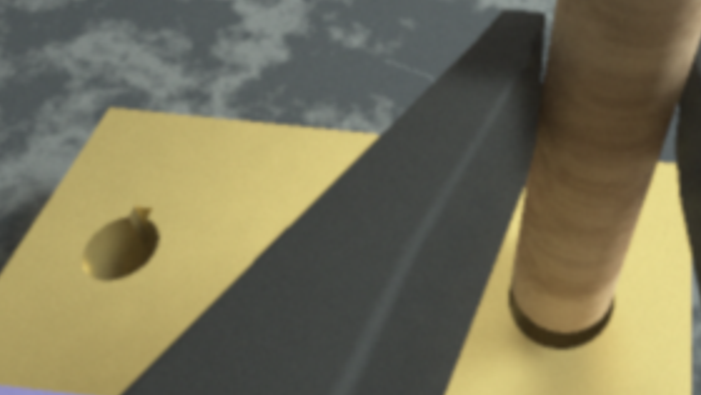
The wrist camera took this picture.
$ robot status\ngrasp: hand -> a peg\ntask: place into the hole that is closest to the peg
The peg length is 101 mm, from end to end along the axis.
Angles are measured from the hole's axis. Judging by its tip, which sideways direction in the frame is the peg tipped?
Left

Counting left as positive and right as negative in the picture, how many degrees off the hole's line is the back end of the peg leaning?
-6°

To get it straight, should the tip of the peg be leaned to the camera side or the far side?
Lean it 3° to the camera side.

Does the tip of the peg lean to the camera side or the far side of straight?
It leans to the far side, by 3°.

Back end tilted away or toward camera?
toward

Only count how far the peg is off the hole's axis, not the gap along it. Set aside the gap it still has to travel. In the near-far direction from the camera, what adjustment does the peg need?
Move it nearer the camera.

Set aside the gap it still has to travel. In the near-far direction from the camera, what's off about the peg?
It's too far from the camera.
